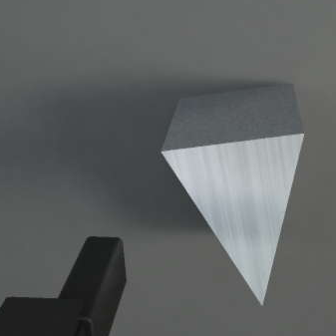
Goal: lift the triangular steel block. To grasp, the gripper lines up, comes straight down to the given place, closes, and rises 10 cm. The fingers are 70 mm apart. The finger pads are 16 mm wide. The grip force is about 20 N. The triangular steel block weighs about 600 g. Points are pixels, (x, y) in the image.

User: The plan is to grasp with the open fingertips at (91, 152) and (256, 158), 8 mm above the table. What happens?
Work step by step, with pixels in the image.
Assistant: Way in: a finger hits the triangular steel block at (259, 231).
Answer: A finger hits the triangular steel block on the way in.
